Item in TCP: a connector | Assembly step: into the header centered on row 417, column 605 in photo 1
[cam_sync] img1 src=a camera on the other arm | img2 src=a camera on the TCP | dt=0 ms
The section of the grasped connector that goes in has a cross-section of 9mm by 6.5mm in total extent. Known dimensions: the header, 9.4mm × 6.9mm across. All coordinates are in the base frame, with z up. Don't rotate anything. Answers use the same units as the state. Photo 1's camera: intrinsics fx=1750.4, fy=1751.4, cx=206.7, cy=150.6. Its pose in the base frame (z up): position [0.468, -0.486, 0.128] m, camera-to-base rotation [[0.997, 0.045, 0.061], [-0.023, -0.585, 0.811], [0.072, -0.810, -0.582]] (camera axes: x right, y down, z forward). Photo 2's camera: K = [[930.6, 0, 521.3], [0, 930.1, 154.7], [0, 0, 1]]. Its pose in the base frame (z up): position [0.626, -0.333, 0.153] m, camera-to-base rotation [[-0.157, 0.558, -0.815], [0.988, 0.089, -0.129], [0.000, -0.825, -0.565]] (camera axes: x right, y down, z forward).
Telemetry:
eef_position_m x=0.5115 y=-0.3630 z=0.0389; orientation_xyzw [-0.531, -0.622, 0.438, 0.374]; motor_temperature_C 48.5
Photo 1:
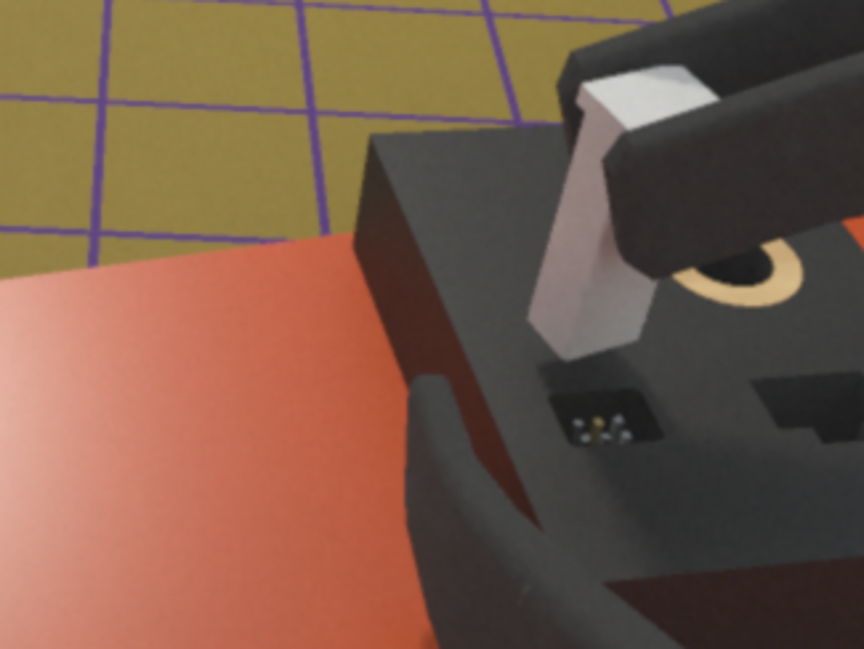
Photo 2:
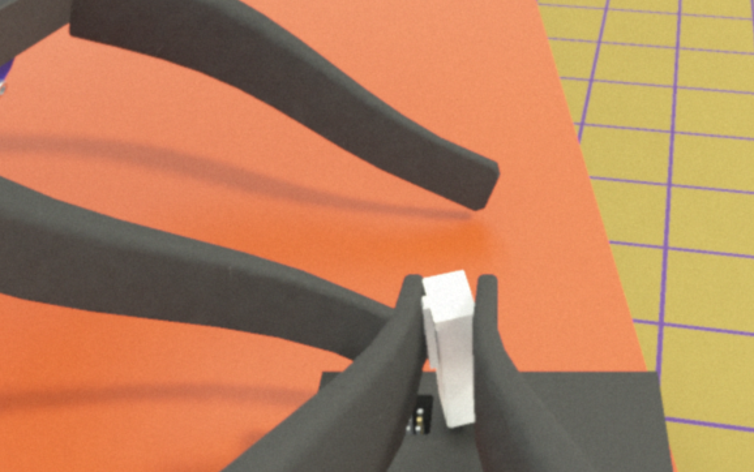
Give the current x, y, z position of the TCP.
x=0.5115 y=-0.3630 z=0.0389
